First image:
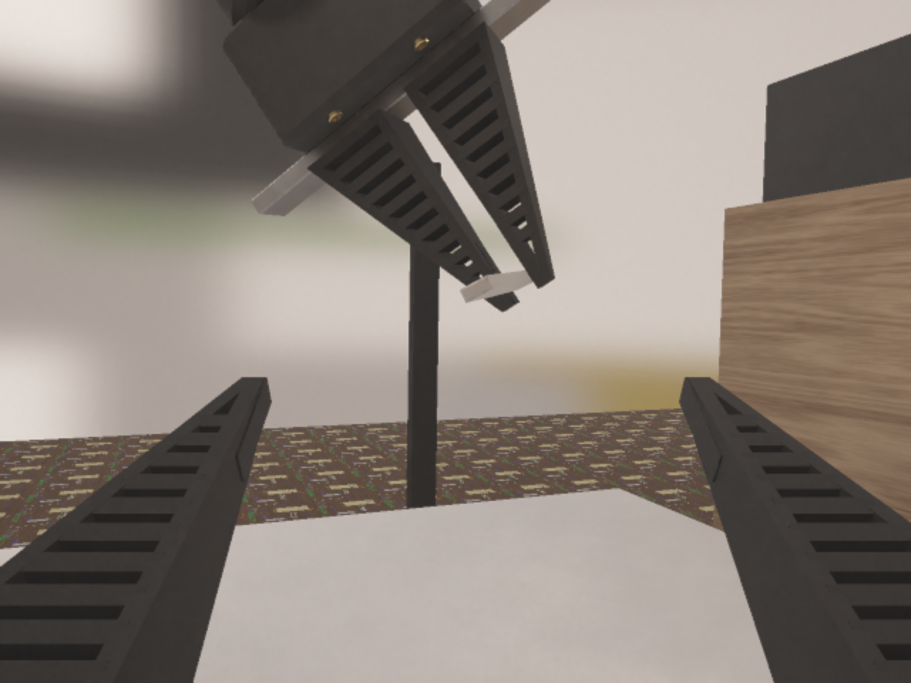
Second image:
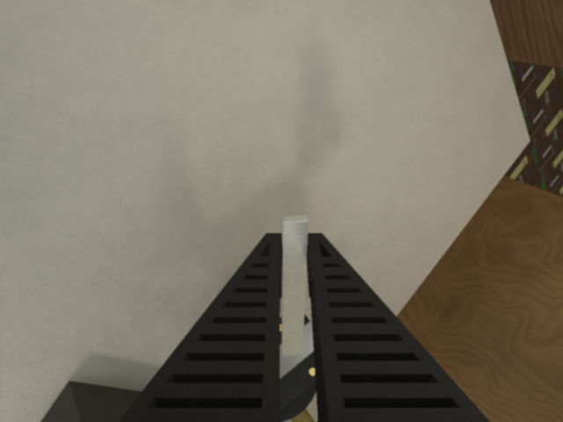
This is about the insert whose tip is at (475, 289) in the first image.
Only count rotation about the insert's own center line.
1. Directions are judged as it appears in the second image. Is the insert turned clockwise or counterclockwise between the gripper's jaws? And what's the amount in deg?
6° counterclockwise
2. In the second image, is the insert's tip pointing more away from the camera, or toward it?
away
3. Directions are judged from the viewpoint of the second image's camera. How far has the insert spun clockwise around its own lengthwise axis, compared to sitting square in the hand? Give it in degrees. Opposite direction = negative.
-6
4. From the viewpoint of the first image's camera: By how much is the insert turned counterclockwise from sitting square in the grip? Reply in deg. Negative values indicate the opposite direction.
-6
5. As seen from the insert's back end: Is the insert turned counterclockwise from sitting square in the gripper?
yes
